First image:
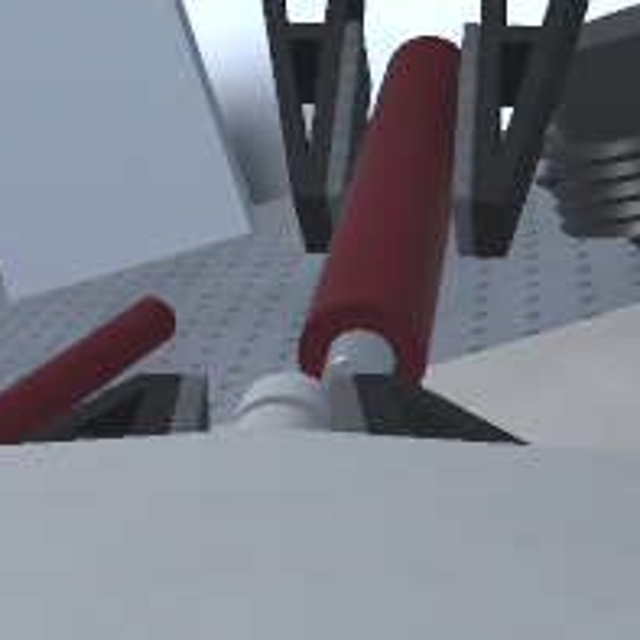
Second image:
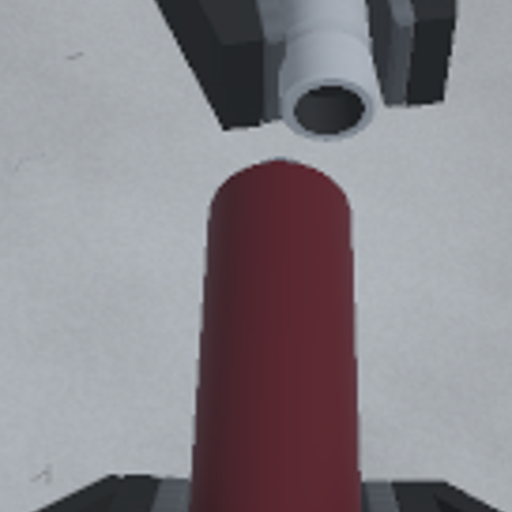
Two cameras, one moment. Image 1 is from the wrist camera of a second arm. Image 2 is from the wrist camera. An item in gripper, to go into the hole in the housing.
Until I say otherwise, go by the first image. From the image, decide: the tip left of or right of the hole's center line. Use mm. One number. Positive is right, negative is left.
4.7
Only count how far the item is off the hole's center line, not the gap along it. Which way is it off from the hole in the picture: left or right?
Right
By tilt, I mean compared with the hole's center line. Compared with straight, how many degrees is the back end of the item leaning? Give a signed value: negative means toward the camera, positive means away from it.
-11°
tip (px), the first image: (354, 386)
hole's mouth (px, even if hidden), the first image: (290, 418)
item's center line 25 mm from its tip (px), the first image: (385, 260)
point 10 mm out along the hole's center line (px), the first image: (303, 376)
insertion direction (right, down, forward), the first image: [-0.13, 0.15, -0.98]
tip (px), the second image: (280, 184)
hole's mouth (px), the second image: (329, 110)
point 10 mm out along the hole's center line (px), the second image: (336, 192)
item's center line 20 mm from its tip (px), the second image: (278, 337)
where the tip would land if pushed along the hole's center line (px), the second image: (276, 113)
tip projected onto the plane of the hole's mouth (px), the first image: (346, 422)
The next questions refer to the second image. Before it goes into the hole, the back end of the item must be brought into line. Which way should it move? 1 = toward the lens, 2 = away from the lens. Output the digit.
2
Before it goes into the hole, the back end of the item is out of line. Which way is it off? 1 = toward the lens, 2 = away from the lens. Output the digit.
1
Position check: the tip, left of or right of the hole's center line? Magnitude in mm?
4.8 mm left
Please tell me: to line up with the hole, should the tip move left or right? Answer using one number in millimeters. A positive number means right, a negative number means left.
4.8
